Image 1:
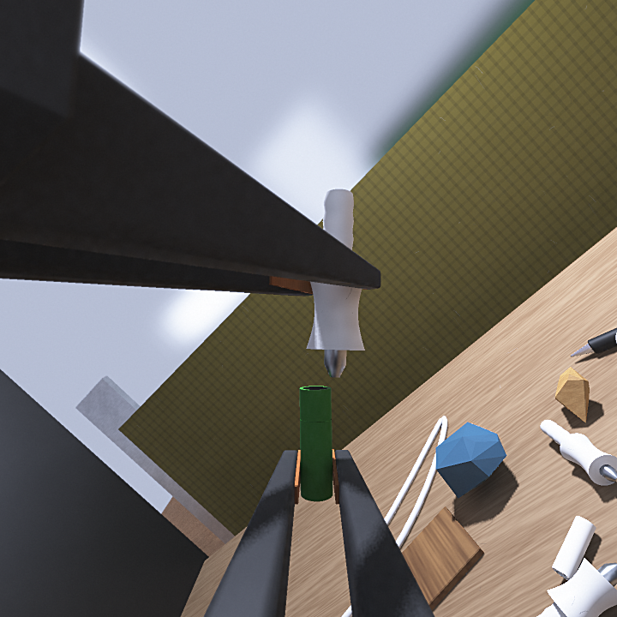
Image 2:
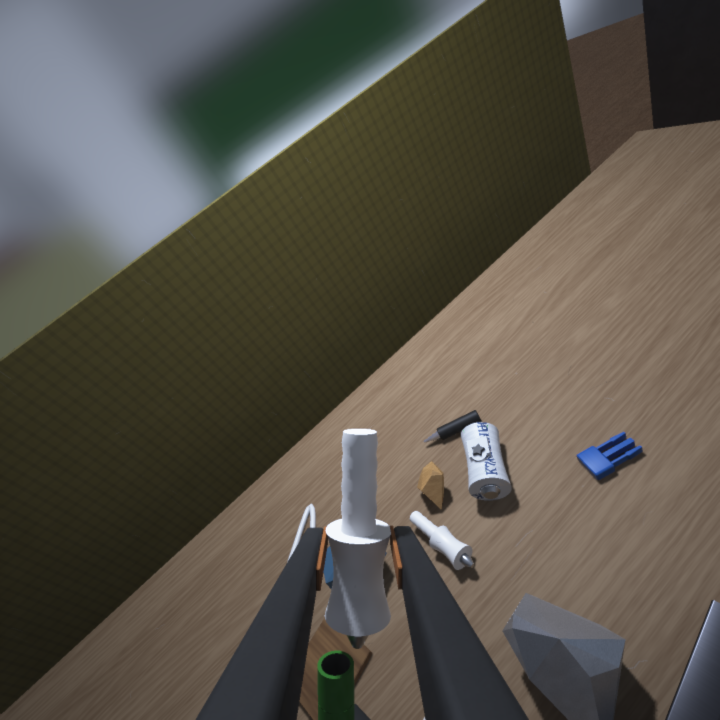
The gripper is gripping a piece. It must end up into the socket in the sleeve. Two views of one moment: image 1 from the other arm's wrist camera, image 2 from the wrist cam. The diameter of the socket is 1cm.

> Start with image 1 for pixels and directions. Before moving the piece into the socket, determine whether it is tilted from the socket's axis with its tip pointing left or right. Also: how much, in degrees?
2° left
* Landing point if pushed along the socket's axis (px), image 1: (335, 388)
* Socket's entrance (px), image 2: (335, 664)
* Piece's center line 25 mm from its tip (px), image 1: (336, 313)
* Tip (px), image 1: (334, 377)
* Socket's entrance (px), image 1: (315, 388)
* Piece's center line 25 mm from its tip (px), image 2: (358, 572)
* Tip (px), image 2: (357, 645)
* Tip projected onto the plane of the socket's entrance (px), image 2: (357, 657)
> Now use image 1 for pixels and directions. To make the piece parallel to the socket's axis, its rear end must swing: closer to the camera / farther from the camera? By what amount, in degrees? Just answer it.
1° closer
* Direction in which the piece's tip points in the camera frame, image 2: [-0.01, 1.00, -0.01]
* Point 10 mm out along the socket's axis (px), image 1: (314, 362)
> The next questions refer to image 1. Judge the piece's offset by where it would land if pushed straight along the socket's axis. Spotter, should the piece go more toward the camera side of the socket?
No
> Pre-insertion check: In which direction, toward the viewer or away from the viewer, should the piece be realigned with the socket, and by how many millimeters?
Away from the viewer, 2 mm
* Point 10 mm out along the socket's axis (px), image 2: (335, 635)
